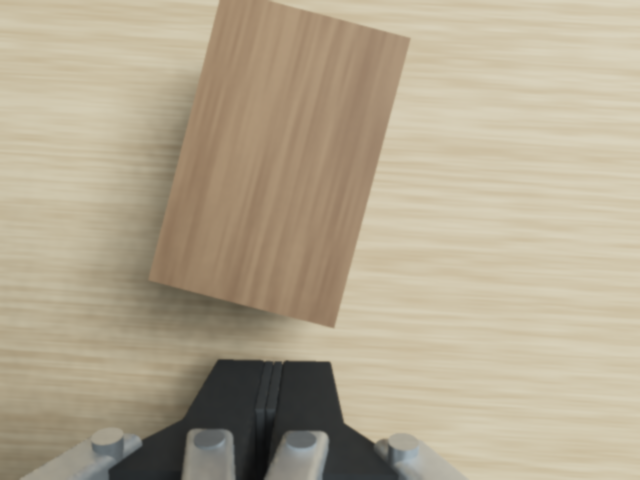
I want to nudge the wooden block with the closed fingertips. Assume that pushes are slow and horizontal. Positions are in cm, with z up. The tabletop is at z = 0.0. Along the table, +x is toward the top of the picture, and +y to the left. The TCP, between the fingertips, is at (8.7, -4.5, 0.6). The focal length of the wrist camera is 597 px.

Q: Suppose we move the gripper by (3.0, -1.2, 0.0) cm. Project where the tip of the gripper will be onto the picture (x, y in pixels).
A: (333, 266)

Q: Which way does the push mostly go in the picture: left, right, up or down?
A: up

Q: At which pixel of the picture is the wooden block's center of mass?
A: (285, 169)

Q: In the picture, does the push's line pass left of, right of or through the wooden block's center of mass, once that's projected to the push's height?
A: Right of it

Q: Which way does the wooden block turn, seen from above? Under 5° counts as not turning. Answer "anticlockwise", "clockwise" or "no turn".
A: anticlockwise

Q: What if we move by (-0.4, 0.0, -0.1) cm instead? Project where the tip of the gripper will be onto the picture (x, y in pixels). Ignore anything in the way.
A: (274, 428)

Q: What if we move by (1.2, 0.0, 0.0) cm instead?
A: (274, 354)
